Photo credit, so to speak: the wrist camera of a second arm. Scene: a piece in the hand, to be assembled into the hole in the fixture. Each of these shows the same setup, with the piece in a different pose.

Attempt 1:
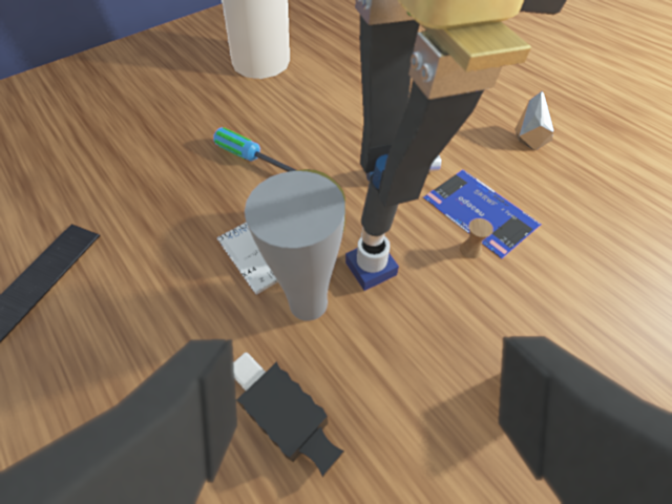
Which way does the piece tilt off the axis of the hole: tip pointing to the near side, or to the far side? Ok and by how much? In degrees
2.8° to the near side

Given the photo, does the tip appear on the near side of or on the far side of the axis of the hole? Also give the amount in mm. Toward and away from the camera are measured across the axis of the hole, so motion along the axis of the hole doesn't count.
0.9 mm to the near side
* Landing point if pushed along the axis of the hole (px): (371, 245)
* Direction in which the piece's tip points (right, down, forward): [-0.10, 0.59, 0.80]

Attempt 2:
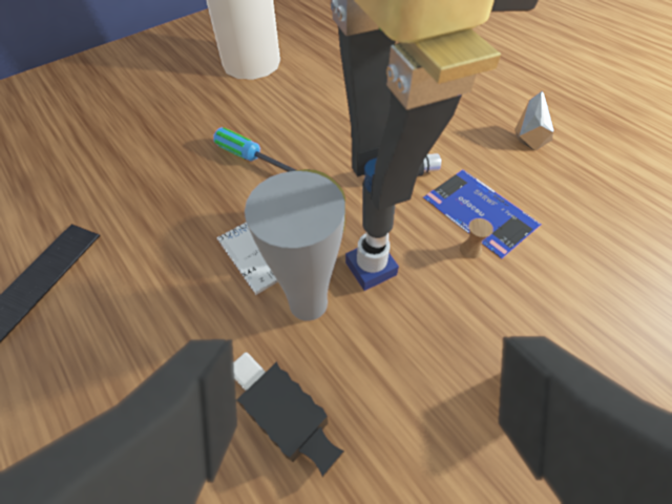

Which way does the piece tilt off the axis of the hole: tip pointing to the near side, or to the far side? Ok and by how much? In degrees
1.7° to the near side

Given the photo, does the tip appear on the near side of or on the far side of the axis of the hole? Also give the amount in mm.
1.0 mm to the far side
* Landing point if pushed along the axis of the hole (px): (376, 243)
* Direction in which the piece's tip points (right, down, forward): [0.05, 0.60, 0.80]

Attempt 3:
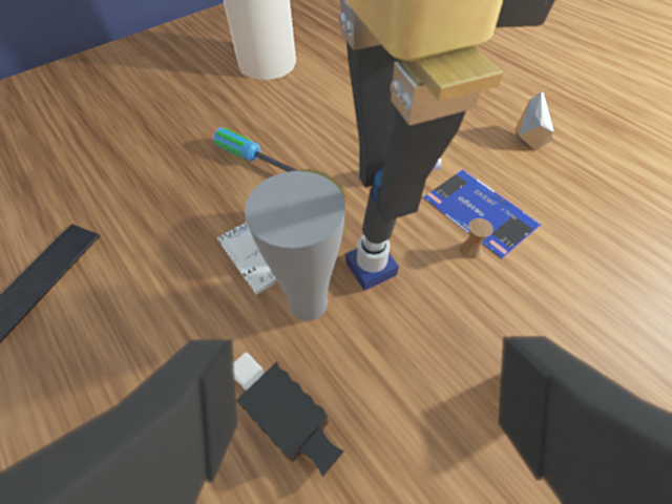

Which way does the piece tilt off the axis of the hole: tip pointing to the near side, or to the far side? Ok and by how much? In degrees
1.6° to the far side

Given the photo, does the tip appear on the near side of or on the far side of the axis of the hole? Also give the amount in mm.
0.2 mm to the far side
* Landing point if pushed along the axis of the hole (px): (373, 244)
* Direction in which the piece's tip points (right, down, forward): [-0.07, 0.53, 0.84]

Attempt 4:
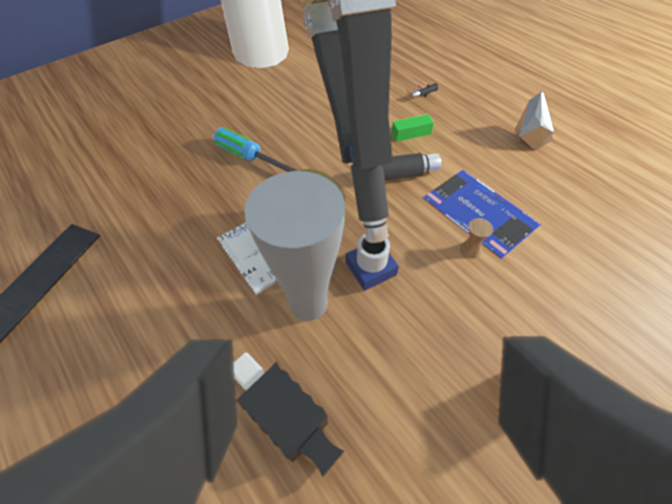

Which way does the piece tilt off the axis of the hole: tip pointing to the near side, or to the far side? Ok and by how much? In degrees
31.1° to the near side

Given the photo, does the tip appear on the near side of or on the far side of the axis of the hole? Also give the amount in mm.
1.0 mm to the far side
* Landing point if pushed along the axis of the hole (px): (376, 243)
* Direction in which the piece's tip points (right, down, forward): [0.17, 0.91, 0.38]

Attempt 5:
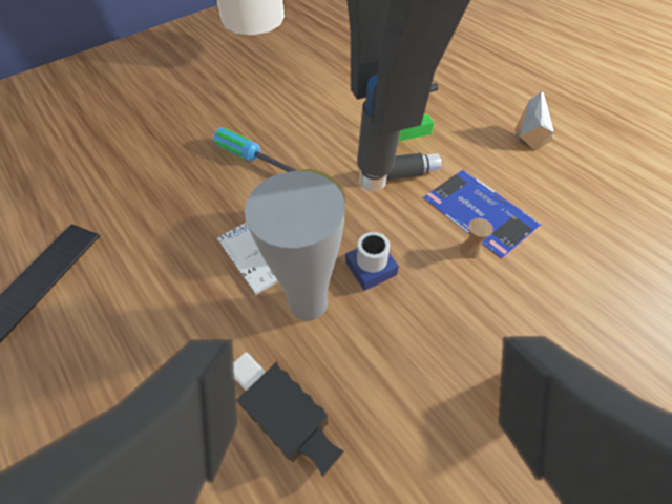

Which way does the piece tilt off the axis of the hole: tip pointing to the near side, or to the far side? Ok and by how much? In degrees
1.0° to the far side

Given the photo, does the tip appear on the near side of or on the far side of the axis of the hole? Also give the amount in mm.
2.3 mm to the far side
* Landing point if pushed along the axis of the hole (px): (366, 241)
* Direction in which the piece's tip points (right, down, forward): [-0.03, 0.55, 0.84]

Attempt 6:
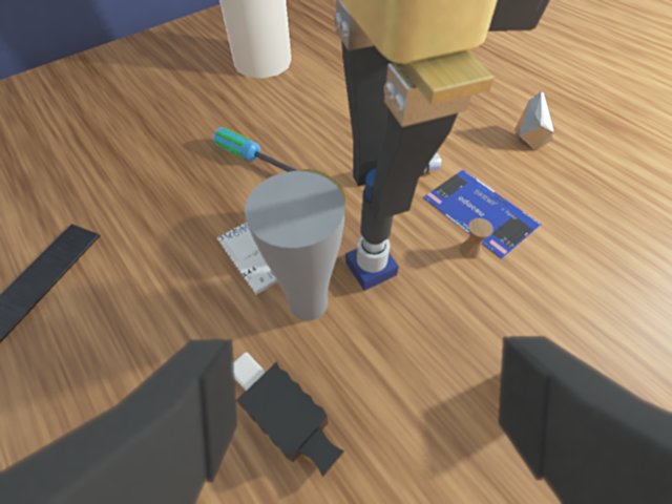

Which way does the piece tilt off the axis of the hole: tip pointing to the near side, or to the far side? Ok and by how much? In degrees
0.0°

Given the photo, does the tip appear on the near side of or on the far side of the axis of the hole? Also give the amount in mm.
0.0 mm
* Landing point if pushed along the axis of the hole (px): (373, 244)
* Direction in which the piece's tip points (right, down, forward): [0.01, 0.57, 0.82]

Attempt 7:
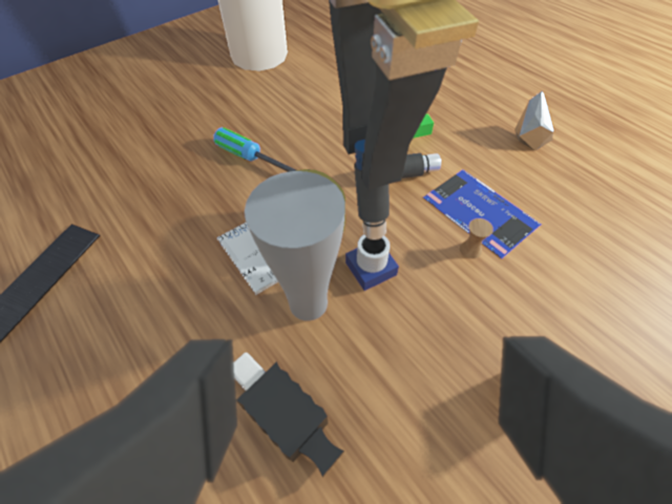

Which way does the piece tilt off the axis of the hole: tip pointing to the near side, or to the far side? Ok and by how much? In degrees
13.4° to the near side

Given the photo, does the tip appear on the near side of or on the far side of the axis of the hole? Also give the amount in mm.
0.7 mm to the far side
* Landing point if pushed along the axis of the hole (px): (373, 243)
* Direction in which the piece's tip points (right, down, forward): [0.10, 0.75, 0.65]

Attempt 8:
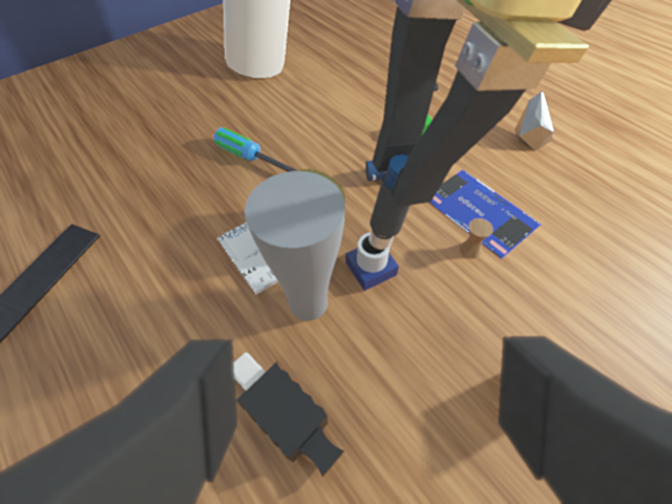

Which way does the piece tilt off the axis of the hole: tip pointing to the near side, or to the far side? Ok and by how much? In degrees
5.2° to the near side

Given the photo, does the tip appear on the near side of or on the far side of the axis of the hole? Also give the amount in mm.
5.2 mm to the near side
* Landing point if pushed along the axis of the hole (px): (378, 251)
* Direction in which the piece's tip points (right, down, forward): [-0.13, 0.62, 0.78]
